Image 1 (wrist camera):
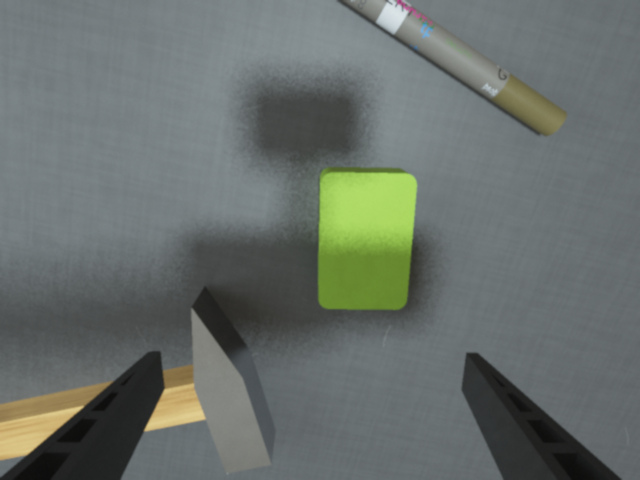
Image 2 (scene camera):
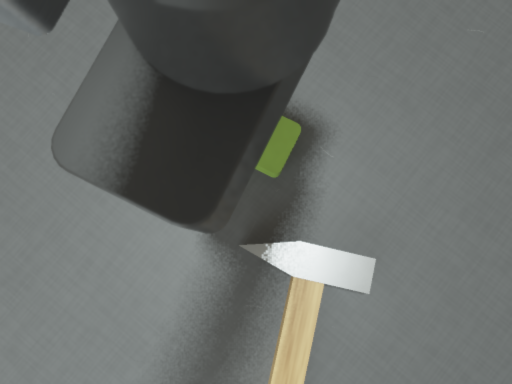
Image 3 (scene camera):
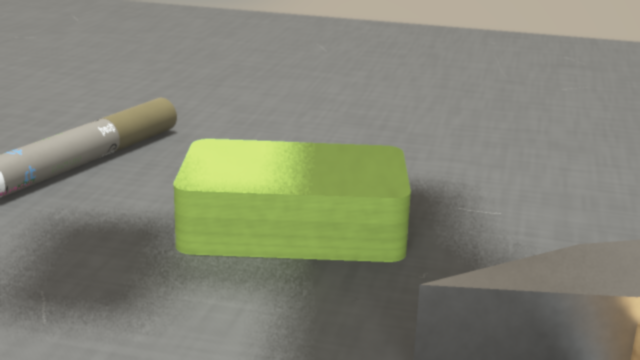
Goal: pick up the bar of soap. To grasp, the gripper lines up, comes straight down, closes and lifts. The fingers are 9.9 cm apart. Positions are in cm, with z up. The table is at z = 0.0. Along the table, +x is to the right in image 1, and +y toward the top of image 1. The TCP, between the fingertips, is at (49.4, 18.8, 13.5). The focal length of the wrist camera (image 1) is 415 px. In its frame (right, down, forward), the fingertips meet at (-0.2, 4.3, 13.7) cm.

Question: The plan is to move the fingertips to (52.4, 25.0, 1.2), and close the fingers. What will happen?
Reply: The fingers miss it, and close on air.

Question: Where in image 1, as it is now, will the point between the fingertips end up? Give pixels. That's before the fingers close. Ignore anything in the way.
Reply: (368, 147)

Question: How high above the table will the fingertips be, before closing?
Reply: 1.2 cm

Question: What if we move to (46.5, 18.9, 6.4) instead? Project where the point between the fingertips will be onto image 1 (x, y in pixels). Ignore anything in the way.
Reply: (254, 284)

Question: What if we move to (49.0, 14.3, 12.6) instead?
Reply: (303, 461)

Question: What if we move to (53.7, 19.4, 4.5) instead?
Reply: (396, 260)

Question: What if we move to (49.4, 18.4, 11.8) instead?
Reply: (314, 354)
